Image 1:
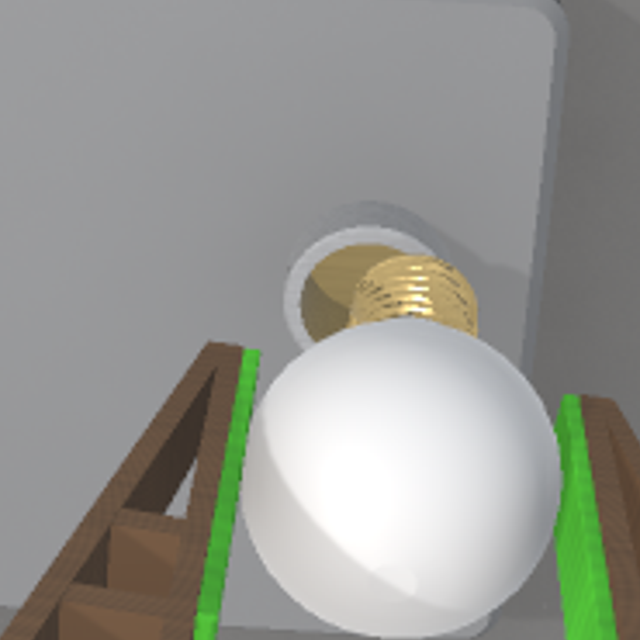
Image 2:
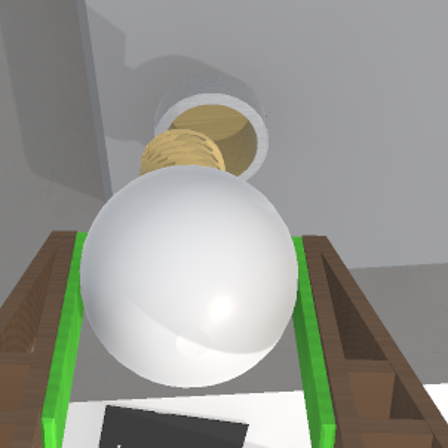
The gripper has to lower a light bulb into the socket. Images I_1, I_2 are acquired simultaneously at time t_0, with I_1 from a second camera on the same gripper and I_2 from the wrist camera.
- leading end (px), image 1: x=414, y=305
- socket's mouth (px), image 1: x=368, y=306
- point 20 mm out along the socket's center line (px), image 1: x=365, y=396
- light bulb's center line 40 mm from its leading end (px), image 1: x=396, y=538
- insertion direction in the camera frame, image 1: [0.01, -0.36, 0.93]
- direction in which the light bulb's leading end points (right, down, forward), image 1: [0.06, -0.42, 0.90]
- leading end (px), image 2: x=181, y=164
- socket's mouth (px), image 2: x=211, y=144
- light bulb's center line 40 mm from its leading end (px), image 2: x=191, y=312
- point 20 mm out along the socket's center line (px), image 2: x=213, y=215
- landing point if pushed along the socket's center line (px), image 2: x=182, y=155
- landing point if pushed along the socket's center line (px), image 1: x=414, y=295
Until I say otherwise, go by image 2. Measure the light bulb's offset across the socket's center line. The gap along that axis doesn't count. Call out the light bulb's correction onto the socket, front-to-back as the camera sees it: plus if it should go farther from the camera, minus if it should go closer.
-2.1 mm
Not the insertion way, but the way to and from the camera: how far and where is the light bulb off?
2.1 mm too far from the camera
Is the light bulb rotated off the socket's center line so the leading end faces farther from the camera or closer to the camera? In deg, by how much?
farther, 4 deg
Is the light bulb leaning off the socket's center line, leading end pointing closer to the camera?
no
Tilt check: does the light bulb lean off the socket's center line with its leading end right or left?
left
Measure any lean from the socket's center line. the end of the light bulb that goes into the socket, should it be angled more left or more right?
right
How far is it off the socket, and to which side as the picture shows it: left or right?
4.8 mm to the left
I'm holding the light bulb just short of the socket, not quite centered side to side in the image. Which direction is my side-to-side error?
Leftward.
